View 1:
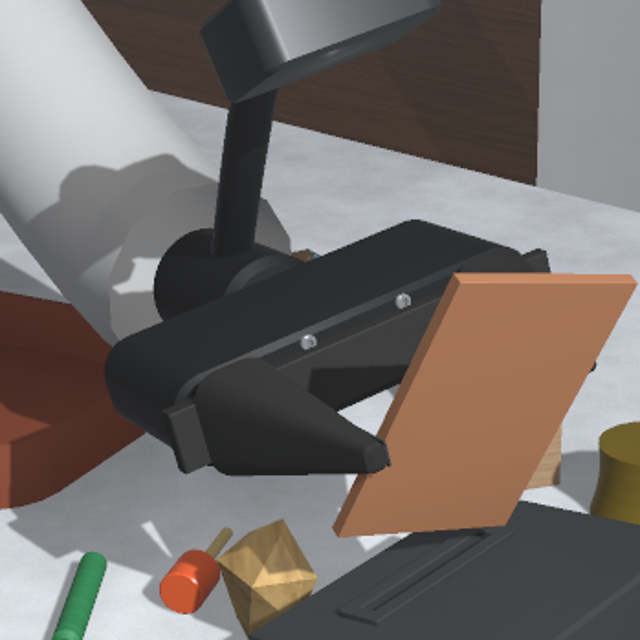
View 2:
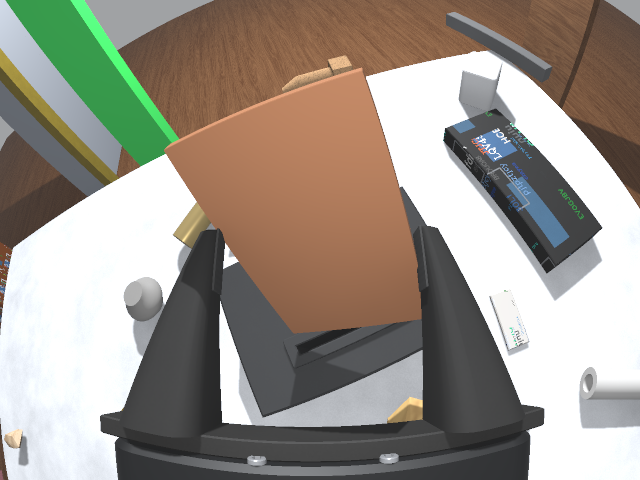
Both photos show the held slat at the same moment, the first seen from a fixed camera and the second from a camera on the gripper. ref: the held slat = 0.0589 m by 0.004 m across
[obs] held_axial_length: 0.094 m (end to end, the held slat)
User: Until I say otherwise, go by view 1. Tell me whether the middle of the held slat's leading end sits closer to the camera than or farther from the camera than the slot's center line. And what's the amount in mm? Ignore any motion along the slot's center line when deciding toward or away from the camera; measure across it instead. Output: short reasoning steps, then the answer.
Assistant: Leading end at (420, 527), slot at (429, 568)
Gap along the axis ≈ 13.2 mm
Pushed straight in, it lands at (424, 567)
Its miss has a component of 0.5 px farther from the camera
Scale that way ≈ 1.44 px/mm
Offset = 0.5 / 1.44 = 0.3 mm
Answer: farther, 0.3 mm
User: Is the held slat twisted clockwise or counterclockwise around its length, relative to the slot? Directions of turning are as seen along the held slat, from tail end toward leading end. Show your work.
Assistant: Across its leading end, its midline runs from (334, 533) to (501, 521)
Matched to the slot, that would run from (359, 562) to (477, 494)
So it's rolled about 24° clockwise
Answer: clockwise
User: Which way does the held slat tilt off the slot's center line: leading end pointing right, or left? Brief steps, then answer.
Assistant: Leading end at (420, 527)
50 mm back along its center line: (485, 400)
If it were straight, that would be at (406, 366)
The difference has a component of 75.2 px right
At about 3.58 px/mm, that's 75.2 / 3.58 = 21.0 mm
Its tail end leans asin(21.0 / 50) = 25° that way, so its leading end points left
Answer: left
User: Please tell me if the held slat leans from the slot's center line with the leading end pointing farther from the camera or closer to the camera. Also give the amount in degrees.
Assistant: farther, 19°
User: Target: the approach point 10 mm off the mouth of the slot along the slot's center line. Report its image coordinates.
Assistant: (426, 537)
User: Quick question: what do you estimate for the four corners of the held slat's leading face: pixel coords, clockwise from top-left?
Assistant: (331, 528), (498, 516), (504, 525), (337, 538)
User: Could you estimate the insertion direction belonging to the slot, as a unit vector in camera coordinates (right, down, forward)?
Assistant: [0.09, 0.93, 0.36]
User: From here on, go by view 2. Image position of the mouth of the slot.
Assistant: (356, 324)
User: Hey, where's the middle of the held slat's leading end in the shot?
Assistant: (357, 323)
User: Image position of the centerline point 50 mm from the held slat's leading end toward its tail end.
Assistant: (313, 235)
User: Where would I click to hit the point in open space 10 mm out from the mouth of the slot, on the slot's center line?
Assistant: (355, 322)
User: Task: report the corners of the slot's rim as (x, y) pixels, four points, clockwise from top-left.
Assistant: (295, 346), (411, 292), (415, 300), (299, 354)
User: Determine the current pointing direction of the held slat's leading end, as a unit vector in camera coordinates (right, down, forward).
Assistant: [0.36, 0.72, 0.59]
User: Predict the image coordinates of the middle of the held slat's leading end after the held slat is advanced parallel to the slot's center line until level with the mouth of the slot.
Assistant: (359, 326)
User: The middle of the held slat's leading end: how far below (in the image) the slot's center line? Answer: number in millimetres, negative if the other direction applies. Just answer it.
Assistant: +1.1
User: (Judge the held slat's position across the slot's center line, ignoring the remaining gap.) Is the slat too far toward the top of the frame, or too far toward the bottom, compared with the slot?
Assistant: Too far toward the bottom
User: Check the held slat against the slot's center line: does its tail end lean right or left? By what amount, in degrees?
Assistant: left, 13°
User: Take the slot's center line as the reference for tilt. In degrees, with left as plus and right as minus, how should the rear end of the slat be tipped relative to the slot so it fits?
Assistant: -13°
